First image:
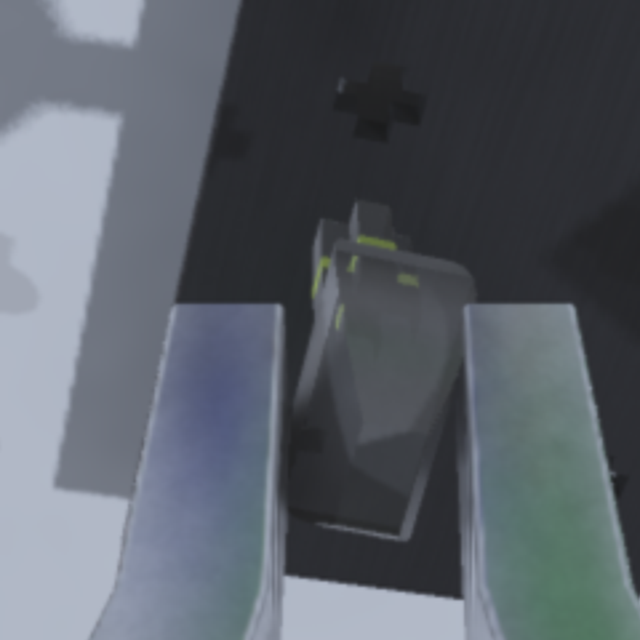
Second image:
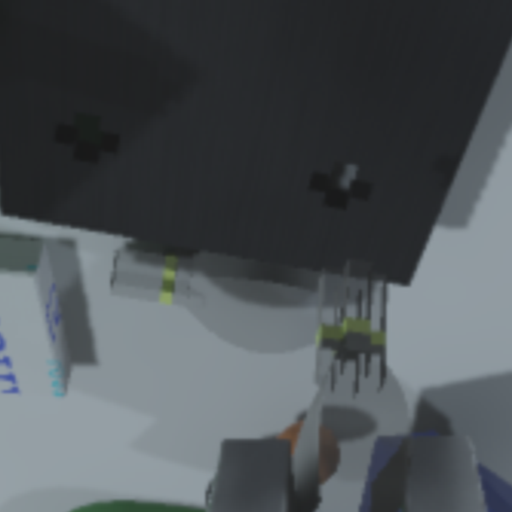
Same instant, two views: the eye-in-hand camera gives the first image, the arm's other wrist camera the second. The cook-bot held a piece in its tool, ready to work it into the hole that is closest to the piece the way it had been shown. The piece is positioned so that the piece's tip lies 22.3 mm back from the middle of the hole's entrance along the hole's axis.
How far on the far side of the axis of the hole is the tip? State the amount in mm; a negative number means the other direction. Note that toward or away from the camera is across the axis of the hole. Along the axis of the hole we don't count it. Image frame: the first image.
3.2
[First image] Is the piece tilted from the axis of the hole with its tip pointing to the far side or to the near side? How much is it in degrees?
11 degrees to the far side
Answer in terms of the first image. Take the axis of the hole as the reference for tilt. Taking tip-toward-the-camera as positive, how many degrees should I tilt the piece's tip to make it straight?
11 degrees
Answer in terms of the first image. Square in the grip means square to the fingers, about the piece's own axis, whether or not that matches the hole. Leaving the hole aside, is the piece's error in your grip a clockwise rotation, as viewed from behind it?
Yes
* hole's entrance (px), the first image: (380, 102)
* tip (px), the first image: (362, 242)
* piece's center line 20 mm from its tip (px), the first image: (369, 331)
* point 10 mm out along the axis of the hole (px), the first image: (384, 150)
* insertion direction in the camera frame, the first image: [-0.04, -0.58, 0.81]
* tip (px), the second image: (353, 275)
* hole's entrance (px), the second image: (340, 186)
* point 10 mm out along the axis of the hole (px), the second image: (338, 230)
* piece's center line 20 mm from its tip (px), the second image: (349, 397)
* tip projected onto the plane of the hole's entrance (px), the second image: (358, 171)
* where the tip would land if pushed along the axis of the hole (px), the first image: (354, 128)
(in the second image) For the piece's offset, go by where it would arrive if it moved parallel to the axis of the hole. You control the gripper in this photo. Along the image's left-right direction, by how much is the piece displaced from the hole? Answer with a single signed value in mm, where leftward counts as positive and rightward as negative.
-2.8 mm
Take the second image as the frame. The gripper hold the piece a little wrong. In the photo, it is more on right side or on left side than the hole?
Right side
